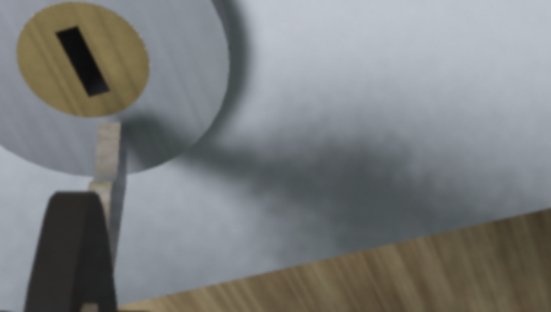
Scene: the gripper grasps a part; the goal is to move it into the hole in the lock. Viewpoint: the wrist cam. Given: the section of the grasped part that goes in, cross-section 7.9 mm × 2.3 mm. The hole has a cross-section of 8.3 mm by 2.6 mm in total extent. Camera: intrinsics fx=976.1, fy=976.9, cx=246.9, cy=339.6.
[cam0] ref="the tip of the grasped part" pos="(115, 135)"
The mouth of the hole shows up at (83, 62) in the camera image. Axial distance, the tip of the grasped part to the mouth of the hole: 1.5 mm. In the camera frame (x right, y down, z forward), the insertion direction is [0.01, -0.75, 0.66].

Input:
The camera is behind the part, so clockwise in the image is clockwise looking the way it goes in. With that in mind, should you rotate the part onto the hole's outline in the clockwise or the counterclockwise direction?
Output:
Rotate it in the counterclockwise direction.
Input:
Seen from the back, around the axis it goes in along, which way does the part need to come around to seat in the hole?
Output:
Counterclockwise
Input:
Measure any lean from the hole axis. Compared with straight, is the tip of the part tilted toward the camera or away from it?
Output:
The tip is tilted 2.4° away from the camera.
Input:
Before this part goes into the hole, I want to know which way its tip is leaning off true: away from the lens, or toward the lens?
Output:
Away from the lens
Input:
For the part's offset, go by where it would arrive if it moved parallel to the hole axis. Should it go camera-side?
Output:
Yes.
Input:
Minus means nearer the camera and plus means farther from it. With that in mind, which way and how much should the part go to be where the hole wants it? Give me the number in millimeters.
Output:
-7.3 mm
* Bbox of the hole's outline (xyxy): [54, 25, 111, 97]
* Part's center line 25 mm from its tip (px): (90, 291)
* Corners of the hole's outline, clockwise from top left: (54, 32), (77, 25), (111, 91), (88, 97)
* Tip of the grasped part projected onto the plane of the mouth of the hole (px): (116, 127)
